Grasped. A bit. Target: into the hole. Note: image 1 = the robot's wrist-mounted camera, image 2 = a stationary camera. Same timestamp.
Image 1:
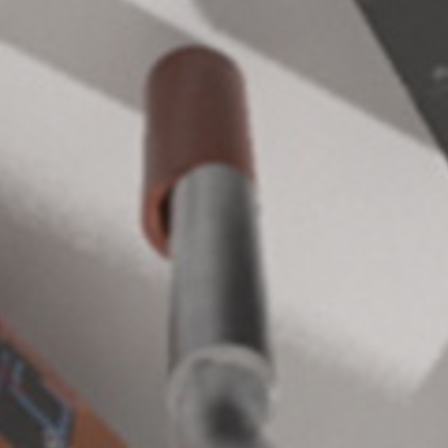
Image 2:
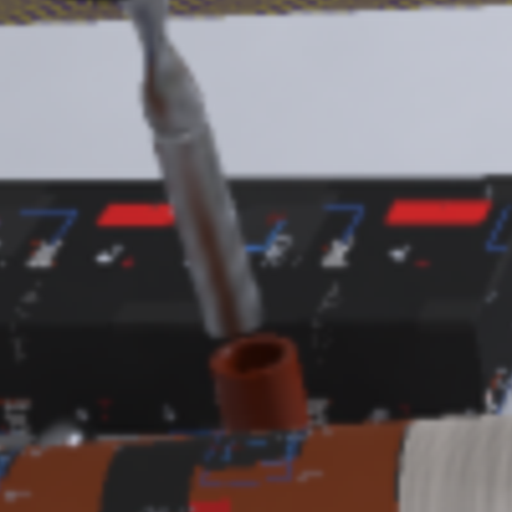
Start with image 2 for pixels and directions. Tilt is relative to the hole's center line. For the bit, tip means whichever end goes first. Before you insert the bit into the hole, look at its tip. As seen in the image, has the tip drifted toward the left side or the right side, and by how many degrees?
The right side, 4 degrees
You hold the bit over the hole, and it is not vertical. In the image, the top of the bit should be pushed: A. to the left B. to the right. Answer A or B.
B
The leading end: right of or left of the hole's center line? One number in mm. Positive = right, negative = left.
-1.9
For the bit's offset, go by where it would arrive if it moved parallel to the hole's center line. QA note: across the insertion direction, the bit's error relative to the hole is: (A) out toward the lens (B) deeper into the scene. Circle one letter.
B
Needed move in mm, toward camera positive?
5.2 mm
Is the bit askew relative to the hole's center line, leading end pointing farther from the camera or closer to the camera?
Closer
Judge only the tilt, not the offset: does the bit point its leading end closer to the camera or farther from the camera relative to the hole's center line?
Closer
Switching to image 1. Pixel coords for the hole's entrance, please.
(200, 217)
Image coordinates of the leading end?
(215, 200)
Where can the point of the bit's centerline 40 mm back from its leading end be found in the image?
(223, 379)
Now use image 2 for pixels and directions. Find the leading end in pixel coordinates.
(237, 328)
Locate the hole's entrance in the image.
(252, 355)
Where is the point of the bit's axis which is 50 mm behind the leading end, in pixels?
(170, 96)
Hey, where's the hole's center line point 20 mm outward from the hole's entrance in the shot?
(234, 266)
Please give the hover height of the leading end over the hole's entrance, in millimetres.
4.0 mm
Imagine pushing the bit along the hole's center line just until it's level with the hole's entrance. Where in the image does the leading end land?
(241, 345)
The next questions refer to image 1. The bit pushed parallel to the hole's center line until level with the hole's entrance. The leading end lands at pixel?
(214, 184)
